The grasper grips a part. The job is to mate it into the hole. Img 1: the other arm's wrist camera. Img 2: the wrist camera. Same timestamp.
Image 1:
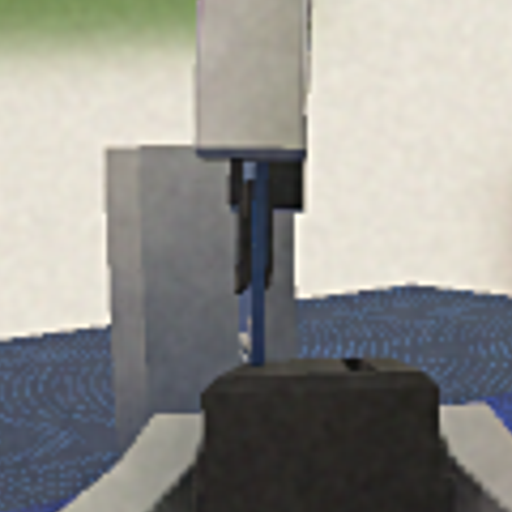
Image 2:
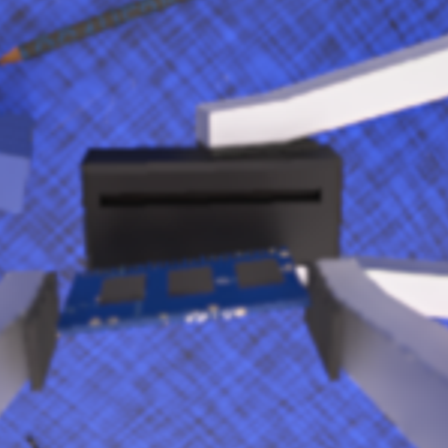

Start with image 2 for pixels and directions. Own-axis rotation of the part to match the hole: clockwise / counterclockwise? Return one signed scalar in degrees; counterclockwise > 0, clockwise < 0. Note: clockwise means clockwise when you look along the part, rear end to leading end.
-5.9
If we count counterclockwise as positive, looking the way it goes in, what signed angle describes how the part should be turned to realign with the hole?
-5.9°
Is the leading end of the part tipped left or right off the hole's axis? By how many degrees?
0.0°
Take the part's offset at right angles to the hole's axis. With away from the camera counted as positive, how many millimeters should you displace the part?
-14 mm
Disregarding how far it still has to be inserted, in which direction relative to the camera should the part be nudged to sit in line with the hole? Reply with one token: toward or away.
toward
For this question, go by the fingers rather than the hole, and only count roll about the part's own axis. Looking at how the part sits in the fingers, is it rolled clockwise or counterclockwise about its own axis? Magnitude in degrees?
5.2° counterclockwise
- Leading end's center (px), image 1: (249, 360)
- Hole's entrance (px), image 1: (356, 363)
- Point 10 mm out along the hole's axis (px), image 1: (353, 289)
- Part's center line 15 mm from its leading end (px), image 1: (251, 255)
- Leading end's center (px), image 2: (180, 263)
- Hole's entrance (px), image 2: (211, 198)
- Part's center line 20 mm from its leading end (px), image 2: (182, 293)
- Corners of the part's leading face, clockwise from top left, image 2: (78, 271), (283, 246), (284, 253), (79, 278)
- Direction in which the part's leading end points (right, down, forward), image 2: [-0.04, -0.22, 0.97]
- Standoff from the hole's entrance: 1 mm
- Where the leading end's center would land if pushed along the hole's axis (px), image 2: (180, 262)
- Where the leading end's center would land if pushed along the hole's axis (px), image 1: (249, 364)
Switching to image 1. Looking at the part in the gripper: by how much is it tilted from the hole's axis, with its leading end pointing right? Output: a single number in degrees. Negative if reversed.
-2.9
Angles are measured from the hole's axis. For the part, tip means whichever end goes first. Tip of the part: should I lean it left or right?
Right.
